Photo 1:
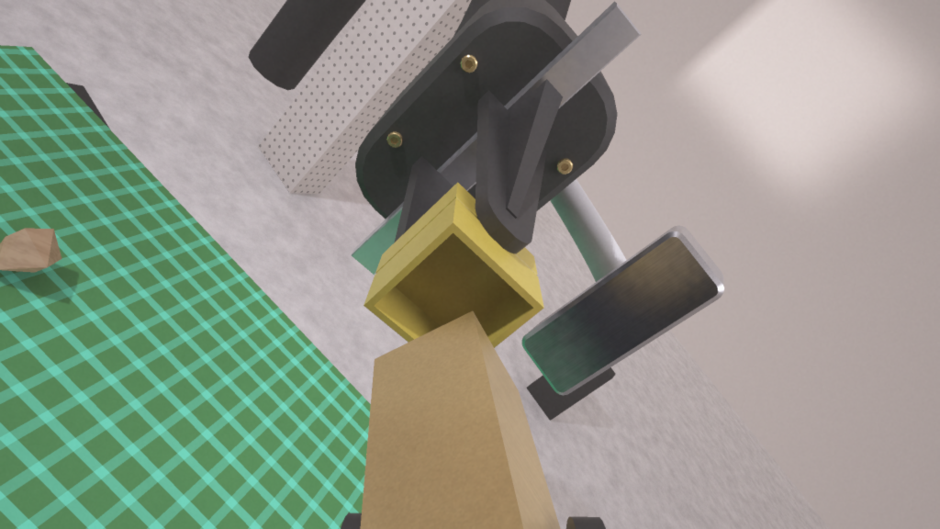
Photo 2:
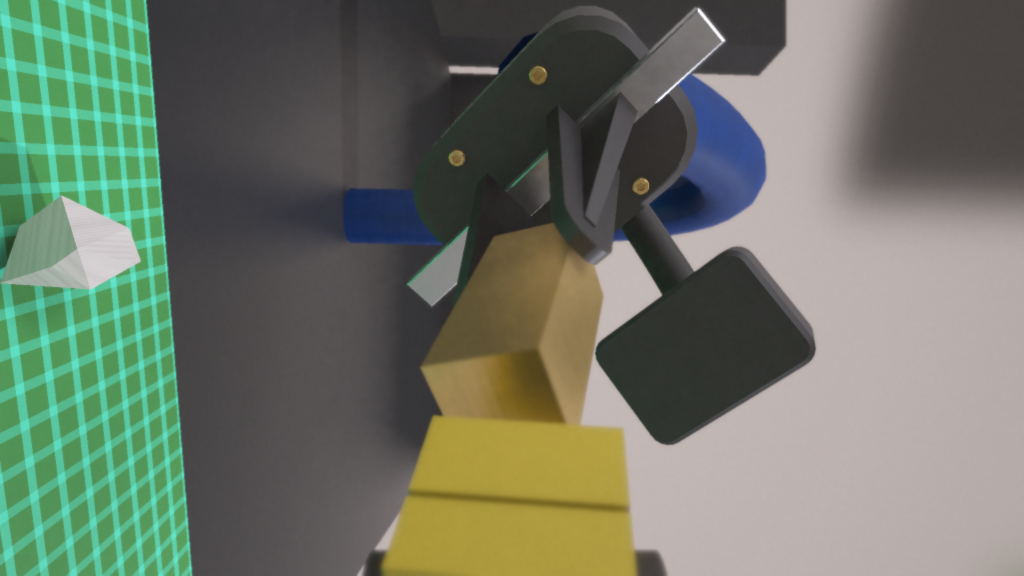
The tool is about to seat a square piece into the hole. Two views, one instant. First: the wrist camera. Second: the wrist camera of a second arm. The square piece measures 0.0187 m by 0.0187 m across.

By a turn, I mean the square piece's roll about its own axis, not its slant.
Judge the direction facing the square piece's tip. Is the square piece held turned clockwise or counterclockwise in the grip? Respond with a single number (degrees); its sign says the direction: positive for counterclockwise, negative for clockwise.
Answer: -27
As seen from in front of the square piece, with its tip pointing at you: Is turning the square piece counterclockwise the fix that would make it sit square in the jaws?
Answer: Yes
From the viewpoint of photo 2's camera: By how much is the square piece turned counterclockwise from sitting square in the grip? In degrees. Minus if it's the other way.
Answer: -27
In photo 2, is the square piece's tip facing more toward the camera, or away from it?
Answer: Toward
